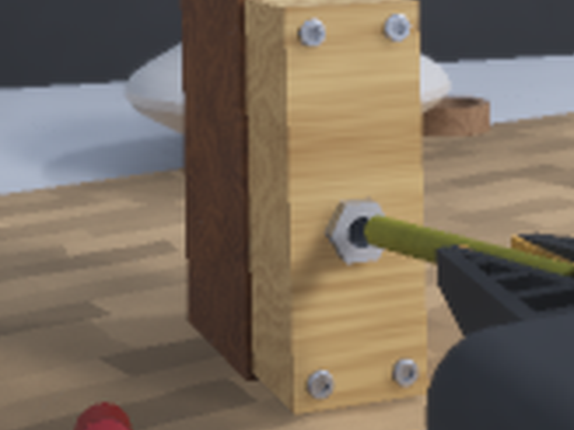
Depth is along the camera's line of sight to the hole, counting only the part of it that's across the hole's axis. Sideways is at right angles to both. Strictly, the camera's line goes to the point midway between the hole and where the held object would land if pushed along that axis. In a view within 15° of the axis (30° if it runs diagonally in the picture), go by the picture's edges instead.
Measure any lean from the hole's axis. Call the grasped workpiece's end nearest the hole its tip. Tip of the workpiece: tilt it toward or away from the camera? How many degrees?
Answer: Away, 6°

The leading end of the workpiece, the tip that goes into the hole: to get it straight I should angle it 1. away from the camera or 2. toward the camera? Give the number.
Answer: 1

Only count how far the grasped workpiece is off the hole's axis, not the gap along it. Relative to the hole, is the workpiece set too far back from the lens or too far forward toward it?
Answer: Too far forward toward the lens, 1.2 mm.

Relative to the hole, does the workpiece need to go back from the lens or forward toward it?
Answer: Back from the lens, 1.2 mm.

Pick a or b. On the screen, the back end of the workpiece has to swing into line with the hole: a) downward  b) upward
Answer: a

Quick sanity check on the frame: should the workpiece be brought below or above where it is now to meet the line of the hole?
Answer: Below

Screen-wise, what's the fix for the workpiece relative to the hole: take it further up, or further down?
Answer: Take it further down on the screen.

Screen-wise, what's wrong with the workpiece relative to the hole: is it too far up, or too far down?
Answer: It's too far up on the screen.
